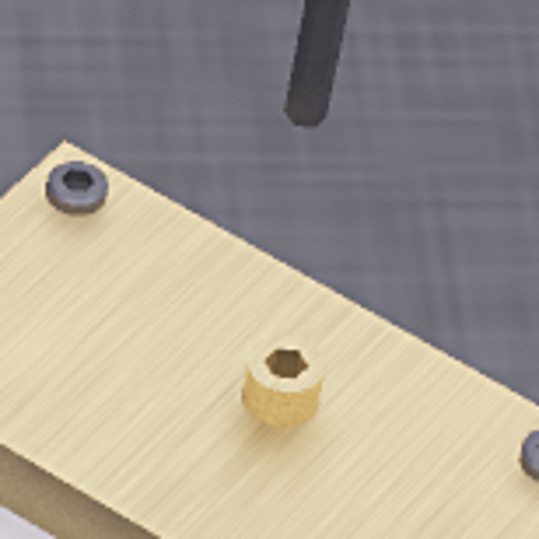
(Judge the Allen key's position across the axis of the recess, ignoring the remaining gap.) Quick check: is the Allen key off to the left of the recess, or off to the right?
It's off to the left.
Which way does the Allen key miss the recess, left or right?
left
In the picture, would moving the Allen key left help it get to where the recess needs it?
No
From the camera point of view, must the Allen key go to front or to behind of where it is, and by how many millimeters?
To front, 4 mm
